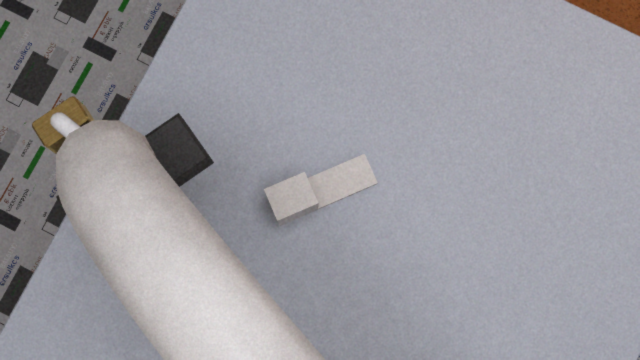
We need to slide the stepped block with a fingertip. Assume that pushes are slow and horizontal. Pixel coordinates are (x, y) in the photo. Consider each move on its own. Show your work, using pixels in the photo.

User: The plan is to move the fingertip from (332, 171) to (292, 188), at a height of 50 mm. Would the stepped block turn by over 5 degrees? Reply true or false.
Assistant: Center of mass: (303, 195)
Looking along the push, its line passes 9 mm right of the center of mass.
Pushing on the right turns it counterclockwise.
Answer: true

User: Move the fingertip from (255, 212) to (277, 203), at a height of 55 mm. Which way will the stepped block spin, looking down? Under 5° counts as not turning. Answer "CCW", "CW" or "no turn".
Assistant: Center of mass: (303, 195)
The line of the push goes through the center of mass.
That leaves almost no lever to turn it.
Answer: no turn
